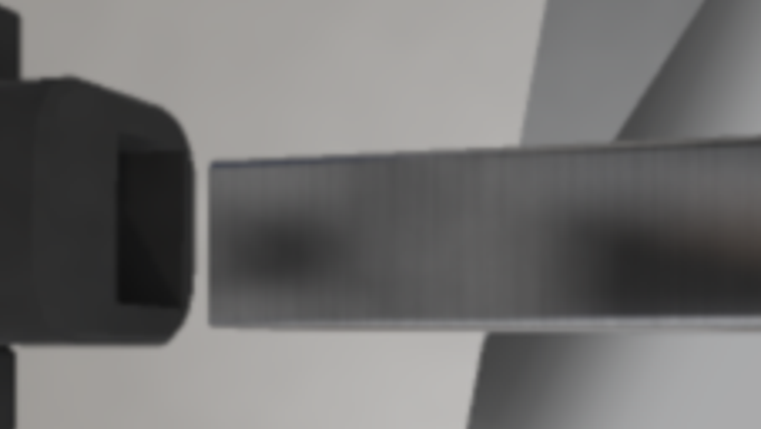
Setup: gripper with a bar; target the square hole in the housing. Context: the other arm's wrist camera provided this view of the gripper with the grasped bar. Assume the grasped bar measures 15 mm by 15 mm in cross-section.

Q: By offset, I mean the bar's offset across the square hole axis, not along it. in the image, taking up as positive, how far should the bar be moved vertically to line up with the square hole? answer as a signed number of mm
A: +2.5 mm

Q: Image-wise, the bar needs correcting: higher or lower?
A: Higher
